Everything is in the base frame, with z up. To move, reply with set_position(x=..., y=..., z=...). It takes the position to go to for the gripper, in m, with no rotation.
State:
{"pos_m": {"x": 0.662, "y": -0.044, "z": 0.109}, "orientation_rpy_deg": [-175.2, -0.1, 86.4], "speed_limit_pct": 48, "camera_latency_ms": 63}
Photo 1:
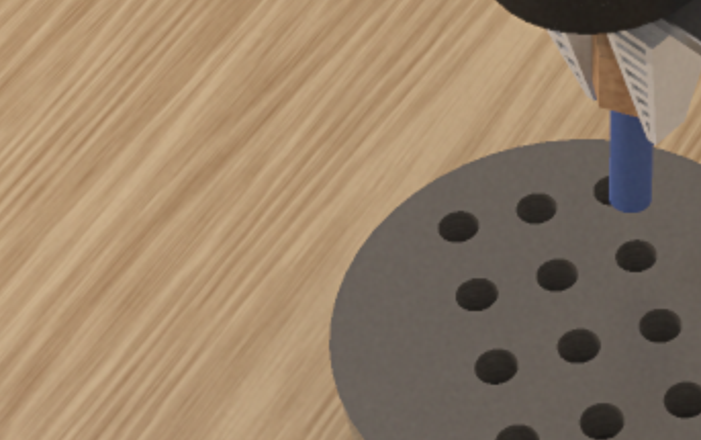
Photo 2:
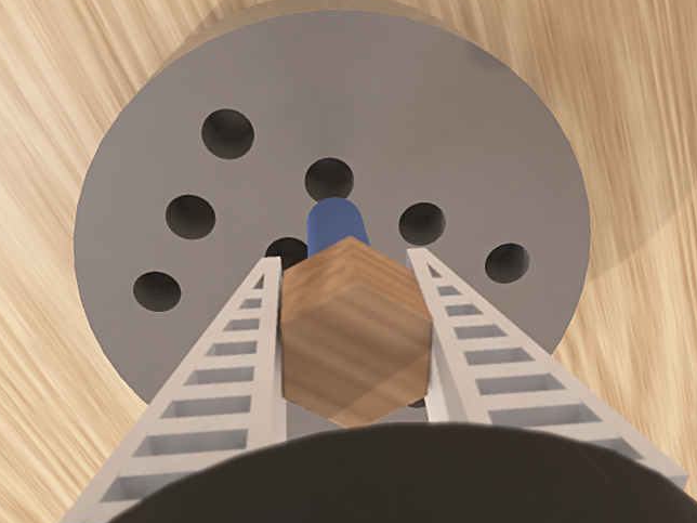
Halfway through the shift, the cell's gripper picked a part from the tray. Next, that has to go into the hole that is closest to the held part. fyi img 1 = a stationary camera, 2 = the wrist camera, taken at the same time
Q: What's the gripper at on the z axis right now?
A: 0.109
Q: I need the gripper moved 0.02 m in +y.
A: set_position(x=0.662, y=-0.024, z=0.109)
